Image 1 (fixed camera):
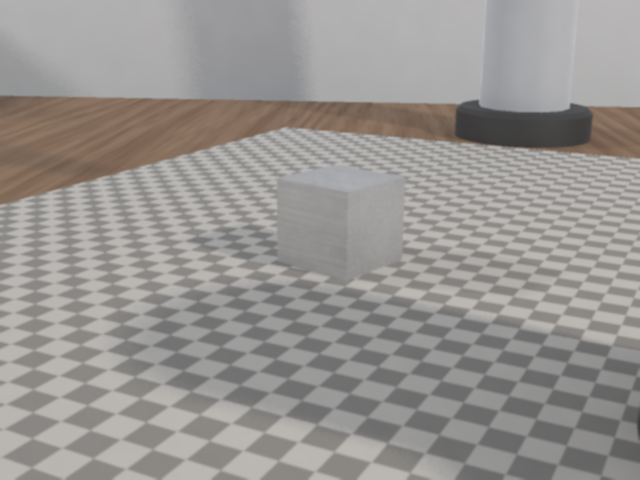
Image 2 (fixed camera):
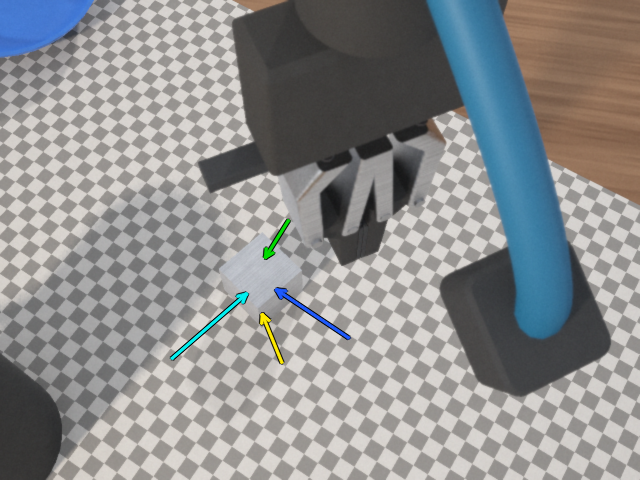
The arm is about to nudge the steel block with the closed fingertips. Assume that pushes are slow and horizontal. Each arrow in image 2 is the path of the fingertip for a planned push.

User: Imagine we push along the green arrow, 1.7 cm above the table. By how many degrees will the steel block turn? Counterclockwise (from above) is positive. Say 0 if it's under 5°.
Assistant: 15
